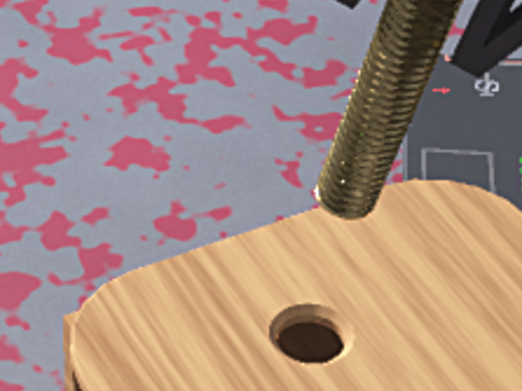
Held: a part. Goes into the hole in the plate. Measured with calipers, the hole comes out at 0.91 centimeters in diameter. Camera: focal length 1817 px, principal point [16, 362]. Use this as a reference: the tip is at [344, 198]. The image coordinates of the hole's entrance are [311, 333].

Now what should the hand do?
Swing the part's top 10° left and 4° away from the camera, pivoting on its tip. Shift the part 1.9 mm left and 4.7 mm toward the camera. Then push it straight in.
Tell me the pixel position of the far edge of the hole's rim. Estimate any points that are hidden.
[314, 309]
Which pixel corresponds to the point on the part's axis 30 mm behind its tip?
[417, 18]
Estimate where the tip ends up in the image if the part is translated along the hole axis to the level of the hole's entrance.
[329, 310]
